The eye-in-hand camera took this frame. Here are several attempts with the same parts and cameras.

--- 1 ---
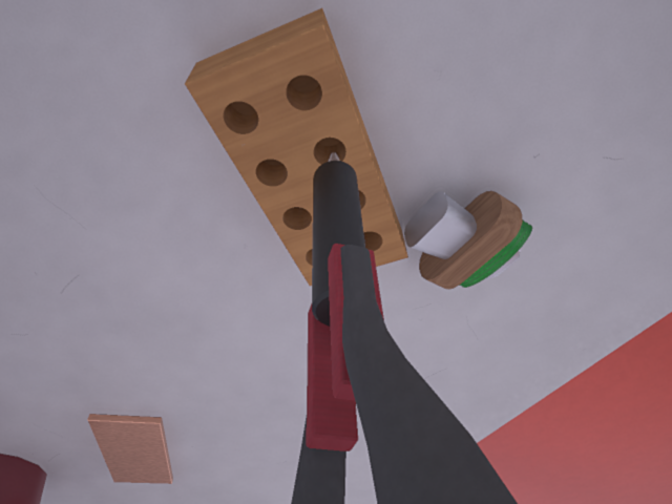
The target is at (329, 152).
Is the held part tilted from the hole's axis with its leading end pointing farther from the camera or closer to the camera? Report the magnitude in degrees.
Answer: Closer, 0.1°
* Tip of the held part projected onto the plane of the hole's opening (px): (333, 153)
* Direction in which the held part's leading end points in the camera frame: [-0.03, -0.68, 0.73]

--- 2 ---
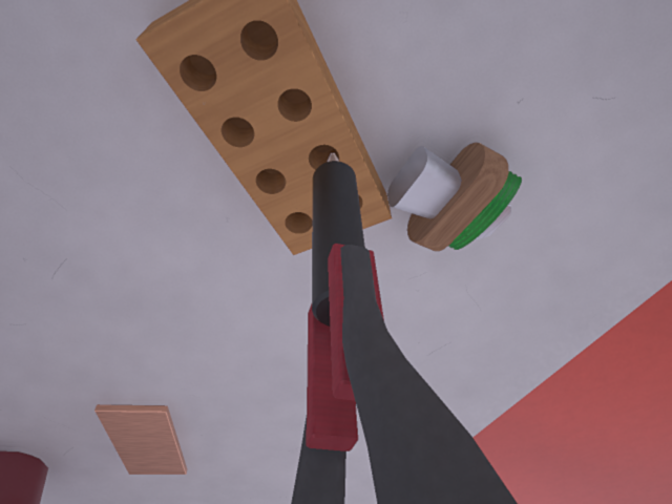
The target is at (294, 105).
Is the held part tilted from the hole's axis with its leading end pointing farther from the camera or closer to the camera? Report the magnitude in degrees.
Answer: 0.0°
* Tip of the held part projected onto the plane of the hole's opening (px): (332, 145)
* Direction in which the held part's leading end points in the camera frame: [-0.04, -0.68, 0.74]

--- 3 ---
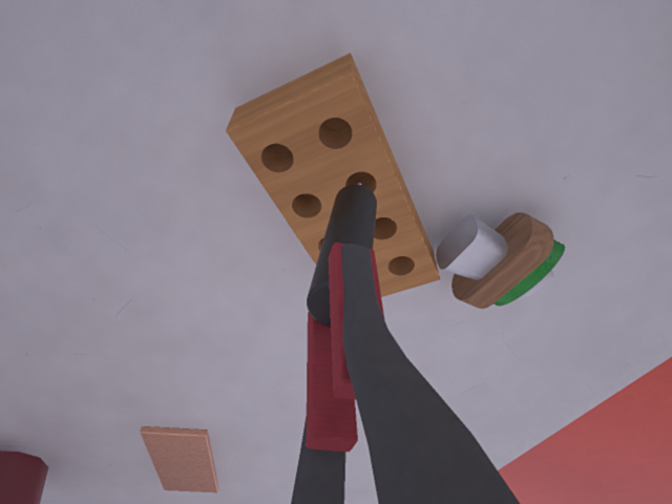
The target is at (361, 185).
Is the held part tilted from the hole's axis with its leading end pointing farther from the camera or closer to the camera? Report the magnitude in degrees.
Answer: Farther, 10.2°
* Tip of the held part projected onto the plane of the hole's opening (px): (359, 182)
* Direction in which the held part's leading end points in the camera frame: [0.12, -0.53, 0.84]

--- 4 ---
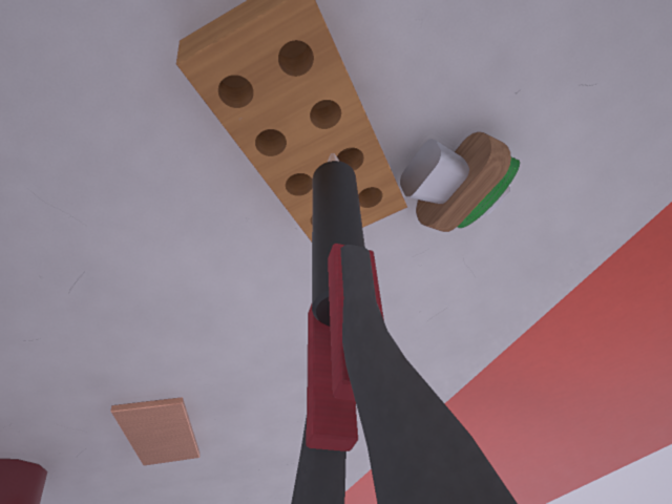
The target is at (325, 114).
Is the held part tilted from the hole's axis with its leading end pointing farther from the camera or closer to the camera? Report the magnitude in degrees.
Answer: Farther, 6.7°
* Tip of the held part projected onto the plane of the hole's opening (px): (326, 134)
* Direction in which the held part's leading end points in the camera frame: [-0.04, -0.68, 0.74]

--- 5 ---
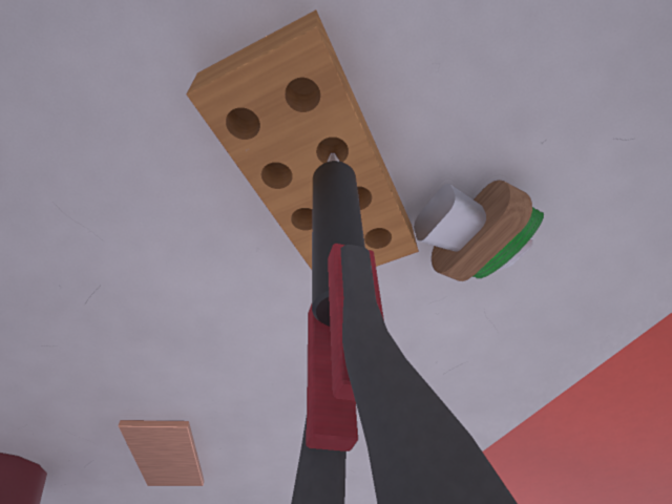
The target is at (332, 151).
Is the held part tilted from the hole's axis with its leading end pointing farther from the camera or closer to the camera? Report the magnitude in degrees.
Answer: 0.0°
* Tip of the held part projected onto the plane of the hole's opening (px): (332, 151)
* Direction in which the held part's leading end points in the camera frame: [-0.04, -0.68, 0.74]

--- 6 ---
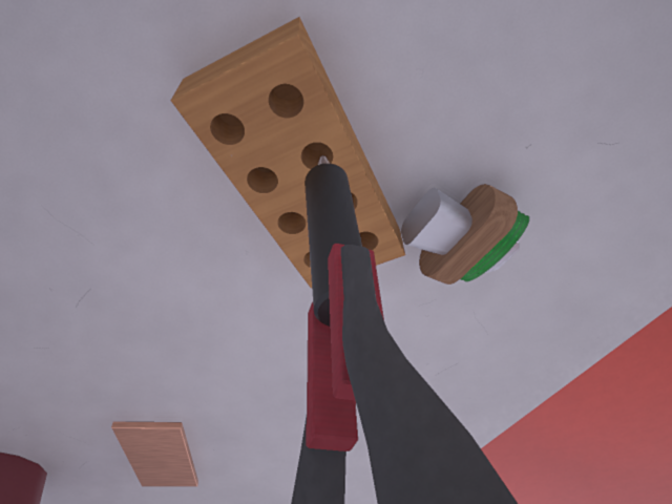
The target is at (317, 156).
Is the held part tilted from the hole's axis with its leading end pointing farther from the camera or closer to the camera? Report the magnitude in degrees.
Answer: Farther, 0.9°
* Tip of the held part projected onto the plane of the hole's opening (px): (322, 154)
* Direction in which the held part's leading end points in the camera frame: [-0.09, -0.66, 0.74]

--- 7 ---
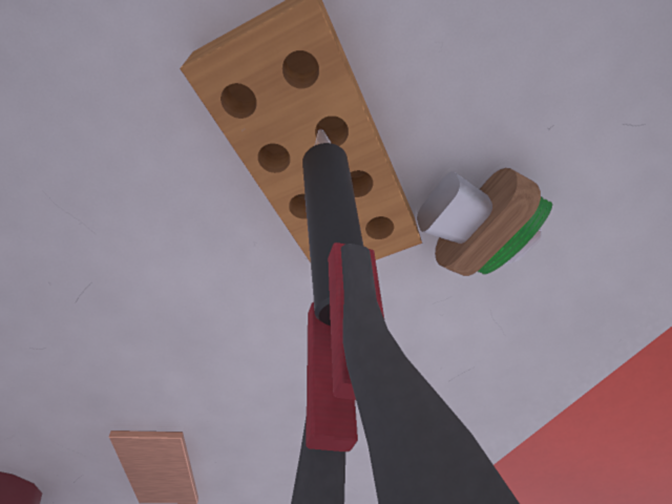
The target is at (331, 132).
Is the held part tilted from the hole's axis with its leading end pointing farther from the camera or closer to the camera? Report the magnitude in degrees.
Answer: Closer, 11.3°
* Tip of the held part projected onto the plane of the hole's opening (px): (320, 128)
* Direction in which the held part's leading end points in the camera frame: [-0.10, -0.77, 0.63]

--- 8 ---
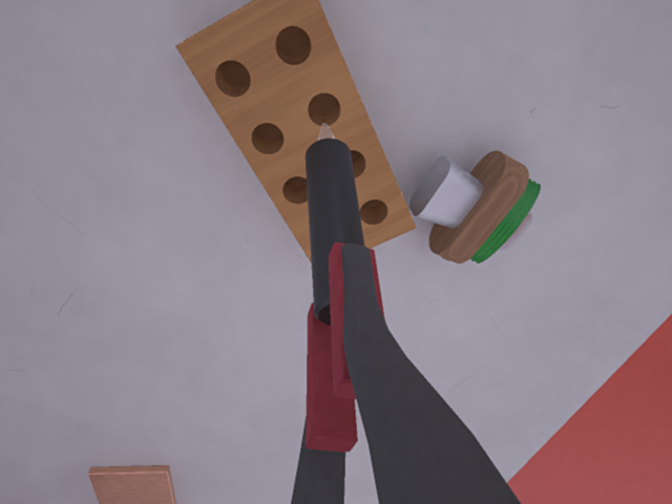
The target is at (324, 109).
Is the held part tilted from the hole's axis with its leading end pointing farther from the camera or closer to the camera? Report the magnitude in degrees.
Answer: Closer, 19.9°
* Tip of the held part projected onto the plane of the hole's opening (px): (322, 116)
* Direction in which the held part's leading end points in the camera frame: [-0.08, -0.80, 0.60]
